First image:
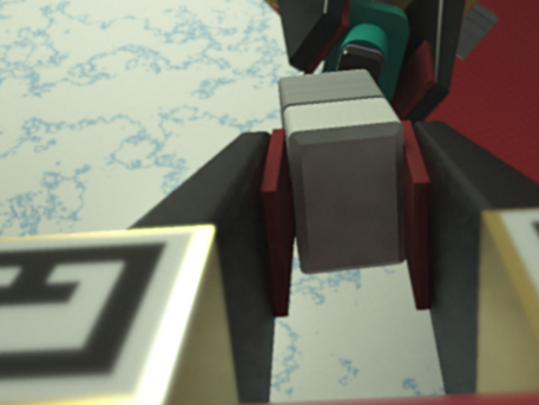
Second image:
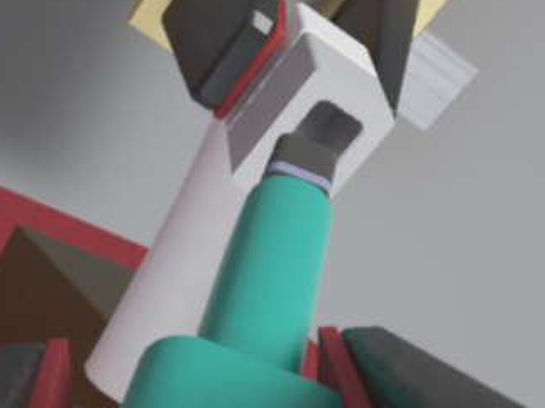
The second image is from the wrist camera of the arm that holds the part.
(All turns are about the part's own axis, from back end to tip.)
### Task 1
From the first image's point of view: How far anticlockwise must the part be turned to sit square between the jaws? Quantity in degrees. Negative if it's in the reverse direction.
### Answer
-20
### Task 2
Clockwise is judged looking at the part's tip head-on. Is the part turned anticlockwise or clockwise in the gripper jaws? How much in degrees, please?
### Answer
20° anticlockwise
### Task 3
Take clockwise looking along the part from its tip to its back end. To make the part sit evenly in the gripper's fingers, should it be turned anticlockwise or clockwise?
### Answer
clockwise
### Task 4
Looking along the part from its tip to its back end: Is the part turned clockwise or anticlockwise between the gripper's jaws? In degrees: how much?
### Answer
20° anticlockwise
